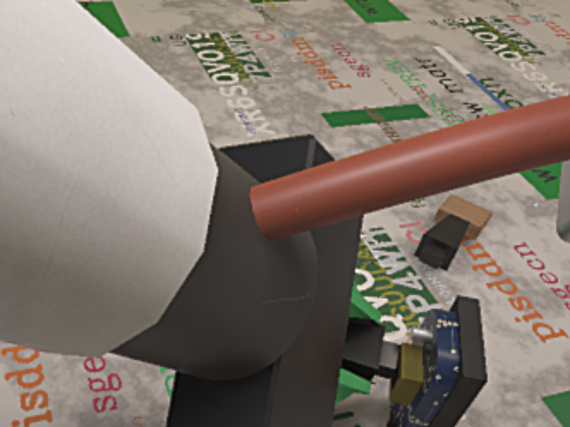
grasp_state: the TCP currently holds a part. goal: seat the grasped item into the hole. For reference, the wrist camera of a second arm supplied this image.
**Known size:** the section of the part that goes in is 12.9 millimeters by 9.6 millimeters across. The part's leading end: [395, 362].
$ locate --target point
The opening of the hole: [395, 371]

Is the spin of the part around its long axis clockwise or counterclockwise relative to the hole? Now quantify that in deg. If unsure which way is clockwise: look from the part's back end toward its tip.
Can't tell exactly from this view: probably between 25° clockwise and 3° counterclockwise. A closer look or another angle would help.
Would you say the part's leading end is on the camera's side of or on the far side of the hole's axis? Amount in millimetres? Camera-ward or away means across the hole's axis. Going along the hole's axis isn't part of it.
Hard to tell from this view: probably between 6.0 mm to the camera's side and 8.0 mm to the far side. A closer look or another angle would help.
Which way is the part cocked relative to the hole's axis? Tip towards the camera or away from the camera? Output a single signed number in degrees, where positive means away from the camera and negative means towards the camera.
-2
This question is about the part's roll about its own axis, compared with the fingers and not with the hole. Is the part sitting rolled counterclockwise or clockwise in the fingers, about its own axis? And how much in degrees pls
Hard to tell from this view: somewhere between 8° counterclockwise and 36° counterclockwise. A closer look or another angle would help.
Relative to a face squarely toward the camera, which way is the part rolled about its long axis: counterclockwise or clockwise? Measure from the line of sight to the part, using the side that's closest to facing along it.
Counterclockwise
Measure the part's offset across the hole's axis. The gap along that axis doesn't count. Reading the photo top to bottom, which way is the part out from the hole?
Toward the top
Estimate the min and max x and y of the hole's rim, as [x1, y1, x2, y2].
[391, 351, 399, 392]
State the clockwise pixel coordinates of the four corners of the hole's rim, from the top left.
[399, 351], [399, 376], [391, 392], [391, 366]
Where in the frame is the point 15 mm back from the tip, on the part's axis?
[361, 353]
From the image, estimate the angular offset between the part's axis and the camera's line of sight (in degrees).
80
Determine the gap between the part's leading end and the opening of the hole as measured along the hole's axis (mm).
1.8
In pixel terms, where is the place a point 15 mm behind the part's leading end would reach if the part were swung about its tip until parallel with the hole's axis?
[361, 355]
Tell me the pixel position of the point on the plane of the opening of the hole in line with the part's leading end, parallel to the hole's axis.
[399, 362]
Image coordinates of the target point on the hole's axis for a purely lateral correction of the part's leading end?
[391, 370]
